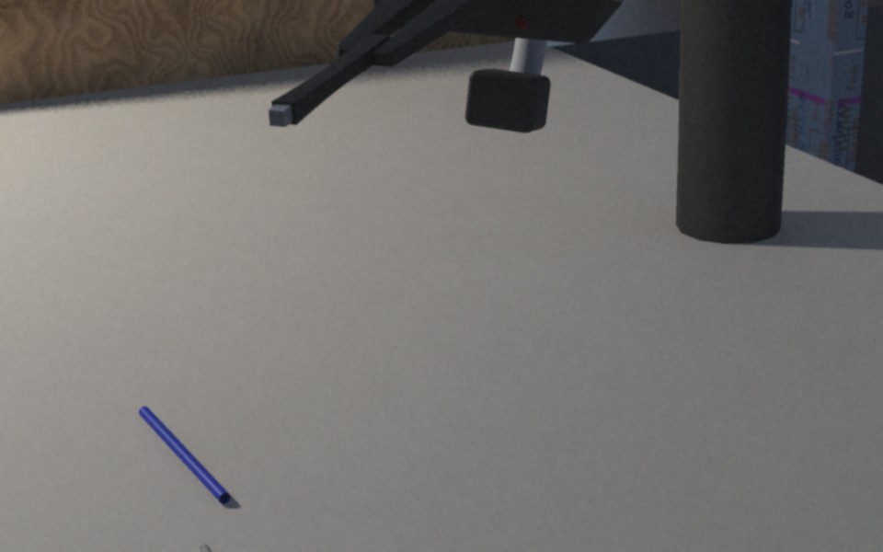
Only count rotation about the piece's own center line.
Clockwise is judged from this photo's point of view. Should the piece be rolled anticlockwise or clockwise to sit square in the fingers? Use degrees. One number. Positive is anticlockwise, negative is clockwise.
-2
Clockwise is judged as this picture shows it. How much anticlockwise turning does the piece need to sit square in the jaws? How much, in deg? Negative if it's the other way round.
-2
